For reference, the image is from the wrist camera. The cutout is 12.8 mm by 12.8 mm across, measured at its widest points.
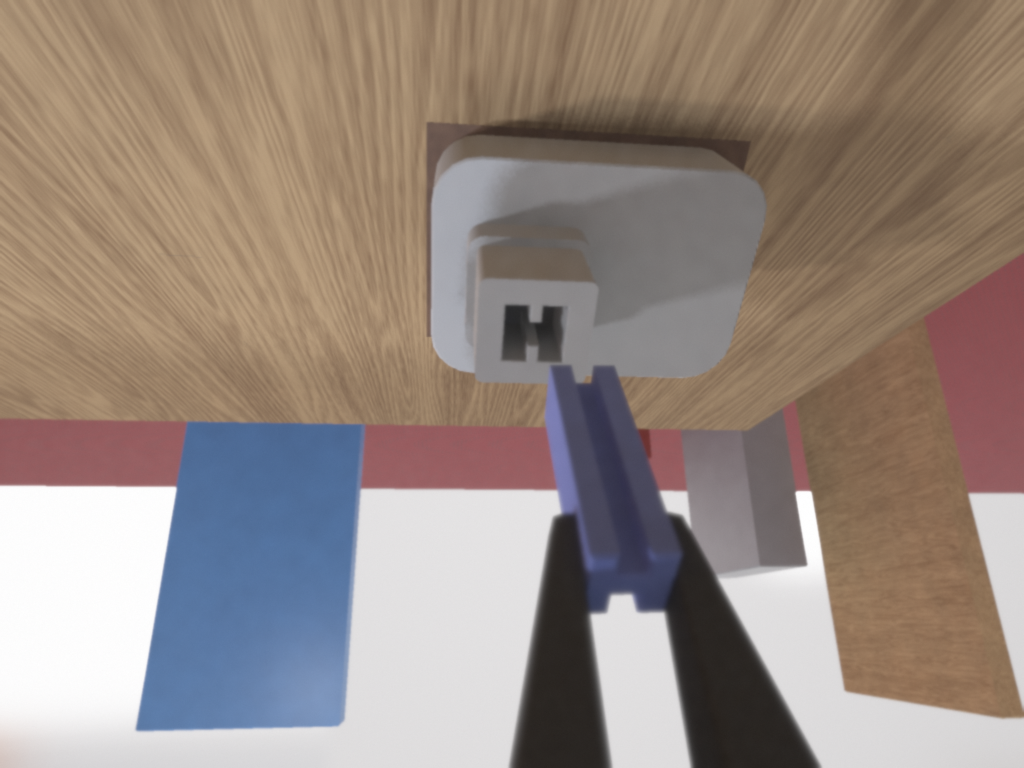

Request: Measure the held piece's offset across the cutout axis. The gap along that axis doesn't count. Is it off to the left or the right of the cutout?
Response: right
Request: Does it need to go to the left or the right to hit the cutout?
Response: left
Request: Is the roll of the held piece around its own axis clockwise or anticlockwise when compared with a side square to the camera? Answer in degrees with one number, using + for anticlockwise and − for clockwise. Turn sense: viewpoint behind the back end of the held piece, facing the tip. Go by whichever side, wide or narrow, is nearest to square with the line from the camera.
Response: -18
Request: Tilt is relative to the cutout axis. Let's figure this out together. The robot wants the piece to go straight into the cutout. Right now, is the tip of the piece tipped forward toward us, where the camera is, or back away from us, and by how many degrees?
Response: Forward toward us, 2 degrees.
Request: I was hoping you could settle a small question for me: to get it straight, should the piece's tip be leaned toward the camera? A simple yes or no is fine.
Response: No
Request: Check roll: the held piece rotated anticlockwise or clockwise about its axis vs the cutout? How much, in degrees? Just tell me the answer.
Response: 1° anticlockwise
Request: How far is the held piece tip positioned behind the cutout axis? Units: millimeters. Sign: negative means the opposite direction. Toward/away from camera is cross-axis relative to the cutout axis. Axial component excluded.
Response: 1.7
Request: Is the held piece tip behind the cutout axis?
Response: yes
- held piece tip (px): (578, 390)
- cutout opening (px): (534, 334)
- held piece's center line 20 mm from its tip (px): (597, 465)
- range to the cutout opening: 13.3 cm
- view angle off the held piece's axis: 36°
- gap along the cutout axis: 21.1 mm
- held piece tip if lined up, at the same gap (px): (546, 390)
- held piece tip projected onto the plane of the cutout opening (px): (562, 334)
